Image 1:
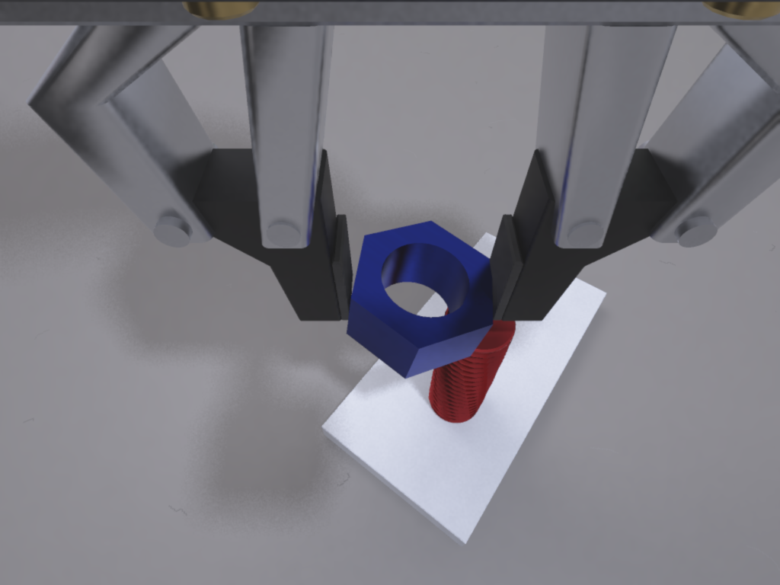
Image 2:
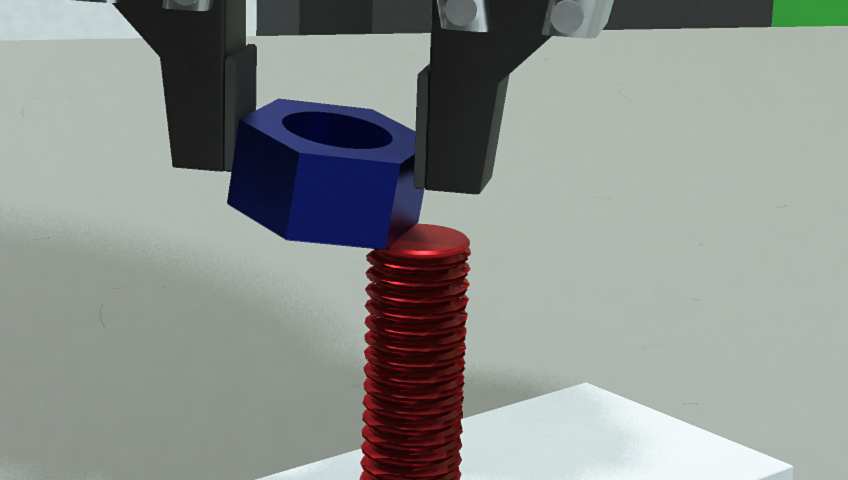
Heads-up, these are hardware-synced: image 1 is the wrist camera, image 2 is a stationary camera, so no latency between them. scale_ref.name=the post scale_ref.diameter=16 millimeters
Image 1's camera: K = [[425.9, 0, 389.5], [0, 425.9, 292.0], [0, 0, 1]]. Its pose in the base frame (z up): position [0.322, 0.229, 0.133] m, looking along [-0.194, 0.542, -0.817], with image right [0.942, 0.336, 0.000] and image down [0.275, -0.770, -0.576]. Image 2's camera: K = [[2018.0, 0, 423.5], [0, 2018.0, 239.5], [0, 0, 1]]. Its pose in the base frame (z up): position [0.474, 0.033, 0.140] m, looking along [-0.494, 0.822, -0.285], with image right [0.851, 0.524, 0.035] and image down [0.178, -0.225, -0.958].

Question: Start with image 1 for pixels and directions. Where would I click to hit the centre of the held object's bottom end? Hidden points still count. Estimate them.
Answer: (412, 314)
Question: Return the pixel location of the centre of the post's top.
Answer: (480, 319)
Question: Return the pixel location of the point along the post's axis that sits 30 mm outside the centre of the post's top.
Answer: (513, 220)
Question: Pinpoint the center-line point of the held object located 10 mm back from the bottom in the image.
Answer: (421, 288)
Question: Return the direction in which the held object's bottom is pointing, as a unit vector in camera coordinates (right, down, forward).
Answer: [-0.15, 0.55, 0.83]
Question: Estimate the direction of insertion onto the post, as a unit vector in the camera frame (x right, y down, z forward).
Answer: [0.00, 0.58, 0.82]
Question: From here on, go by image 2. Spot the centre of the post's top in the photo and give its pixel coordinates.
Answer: (419, 237)
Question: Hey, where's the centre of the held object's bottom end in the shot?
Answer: (323, 214)
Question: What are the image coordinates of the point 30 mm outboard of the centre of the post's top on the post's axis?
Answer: (426, 40)
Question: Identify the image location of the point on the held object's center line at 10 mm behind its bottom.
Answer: (333, 152)
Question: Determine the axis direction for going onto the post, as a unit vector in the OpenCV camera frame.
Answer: [-0.04, 0.96, 0.28]
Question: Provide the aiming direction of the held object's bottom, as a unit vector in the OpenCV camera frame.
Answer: [-0.17, 0.93, 0.34]
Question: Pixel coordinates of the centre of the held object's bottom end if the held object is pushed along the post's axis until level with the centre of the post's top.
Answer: (323, 228)
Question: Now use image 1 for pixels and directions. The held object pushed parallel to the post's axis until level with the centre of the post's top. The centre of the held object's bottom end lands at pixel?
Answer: (411, 319)
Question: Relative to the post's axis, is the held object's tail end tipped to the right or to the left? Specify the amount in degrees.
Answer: 9° right
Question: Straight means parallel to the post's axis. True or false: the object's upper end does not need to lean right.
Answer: true
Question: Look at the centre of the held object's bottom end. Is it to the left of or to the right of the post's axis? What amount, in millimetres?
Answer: 14.4 mm left
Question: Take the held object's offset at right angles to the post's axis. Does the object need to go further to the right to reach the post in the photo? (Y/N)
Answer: Y
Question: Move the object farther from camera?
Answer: Yes
